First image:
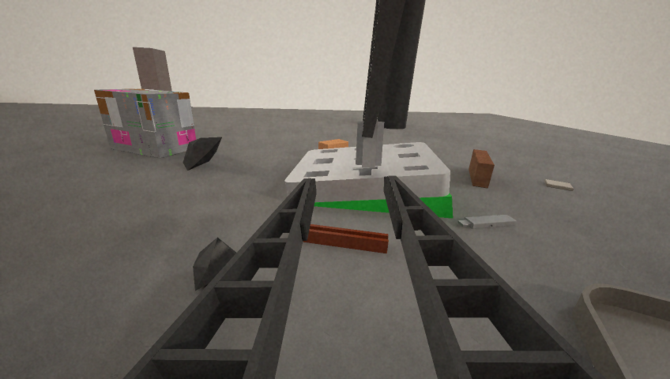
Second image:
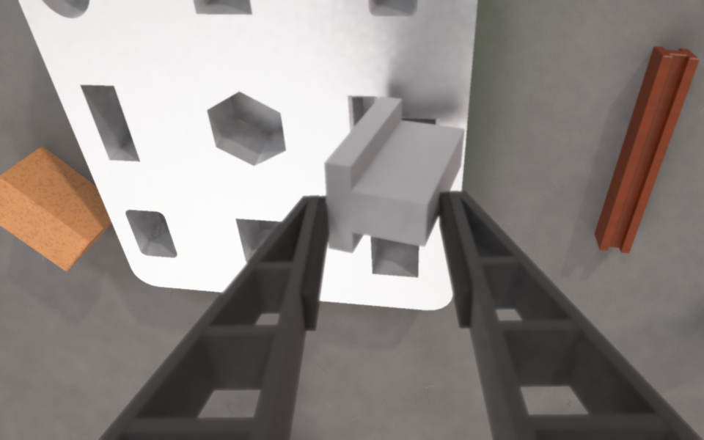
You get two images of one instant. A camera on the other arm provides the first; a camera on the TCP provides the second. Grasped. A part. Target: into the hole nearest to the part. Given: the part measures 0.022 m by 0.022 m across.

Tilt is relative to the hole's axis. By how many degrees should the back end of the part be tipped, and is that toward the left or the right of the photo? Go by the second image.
12°, toward the right.

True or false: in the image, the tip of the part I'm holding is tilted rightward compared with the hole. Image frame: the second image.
True

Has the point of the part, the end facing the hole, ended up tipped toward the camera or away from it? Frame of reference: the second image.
Away from it

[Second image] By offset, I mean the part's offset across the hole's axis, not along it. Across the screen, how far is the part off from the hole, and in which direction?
7 mm to the right

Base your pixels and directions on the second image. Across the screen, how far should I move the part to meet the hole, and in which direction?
7 mm to the left

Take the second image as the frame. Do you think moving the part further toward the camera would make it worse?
Yes

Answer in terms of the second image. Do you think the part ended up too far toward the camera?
Yes

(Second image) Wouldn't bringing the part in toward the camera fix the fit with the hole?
No
